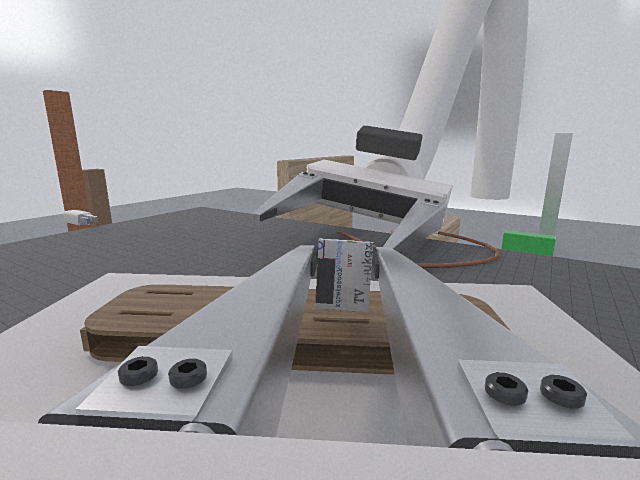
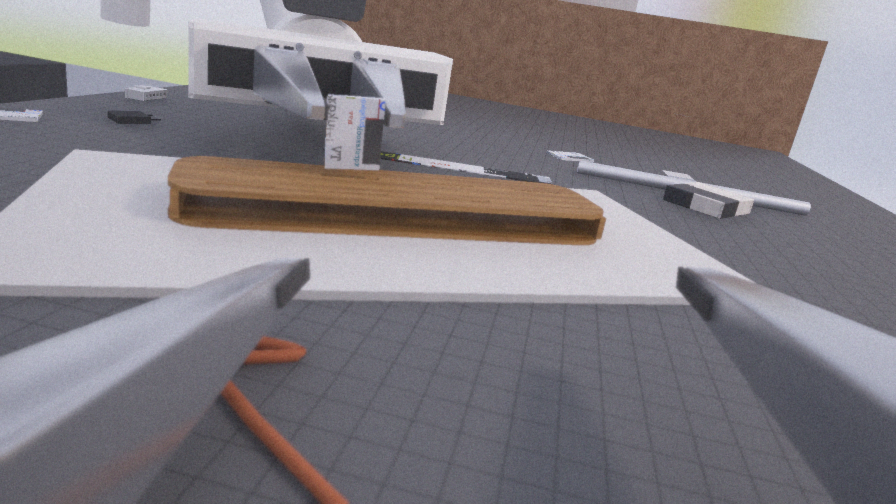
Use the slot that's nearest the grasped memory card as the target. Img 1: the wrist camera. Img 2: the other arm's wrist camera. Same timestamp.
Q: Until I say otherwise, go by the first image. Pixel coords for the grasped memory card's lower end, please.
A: (341, 309)

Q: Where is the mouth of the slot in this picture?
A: (341, 320)

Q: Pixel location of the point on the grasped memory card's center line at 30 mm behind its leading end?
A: (345, 244)

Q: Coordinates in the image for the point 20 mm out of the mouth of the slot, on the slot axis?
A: (342, 278)

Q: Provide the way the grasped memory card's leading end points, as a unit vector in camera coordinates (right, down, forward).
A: [-0.05, 0.99, 0.16]

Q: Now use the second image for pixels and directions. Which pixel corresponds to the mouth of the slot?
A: (350, 176)

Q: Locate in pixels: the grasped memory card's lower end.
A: (351, 168)

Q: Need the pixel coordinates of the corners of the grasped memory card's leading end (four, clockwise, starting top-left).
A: (324, 166), (378, 168), (379, 170), (324, 168)

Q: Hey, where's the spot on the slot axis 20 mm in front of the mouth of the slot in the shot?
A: (354, 132)

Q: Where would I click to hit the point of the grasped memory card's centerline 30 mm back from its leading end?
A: (356, 101)

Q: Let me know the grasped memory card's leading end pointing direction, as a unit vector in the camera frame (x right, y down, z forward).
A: [-0.14, 0.88, 0.45]

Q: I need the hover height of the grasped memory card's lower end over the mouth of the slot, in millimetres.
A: 4 mm

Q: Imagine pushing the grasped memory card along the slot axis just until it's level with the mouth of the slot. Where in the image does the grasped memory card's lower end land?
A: (351, 177)

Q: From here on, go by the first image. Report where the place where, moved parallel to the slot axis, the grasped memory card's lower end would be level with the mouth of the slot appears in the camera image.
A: (341, 318)

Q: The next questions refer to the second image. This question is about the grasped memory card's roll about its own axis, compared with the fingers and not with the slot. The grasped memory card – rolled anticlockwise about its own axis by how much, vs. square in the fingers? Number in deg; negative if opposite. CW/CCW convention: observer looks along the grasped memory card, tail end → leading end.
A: 0

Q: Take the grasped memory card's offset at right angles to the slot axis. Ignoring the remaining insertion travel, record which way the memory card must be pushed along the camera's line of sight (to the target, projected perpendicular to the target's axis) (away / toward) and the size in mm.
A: Away, 2 mm

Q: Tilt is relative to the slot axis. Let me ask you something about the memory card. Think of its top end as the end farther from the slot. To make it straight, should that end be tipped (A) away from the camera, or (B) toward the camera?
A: A

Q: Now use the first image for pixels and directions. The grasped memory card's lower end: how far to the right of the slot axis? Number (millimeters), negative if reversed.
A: 0

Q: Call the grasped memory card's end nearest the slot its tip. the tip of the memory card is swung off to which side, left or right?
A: left
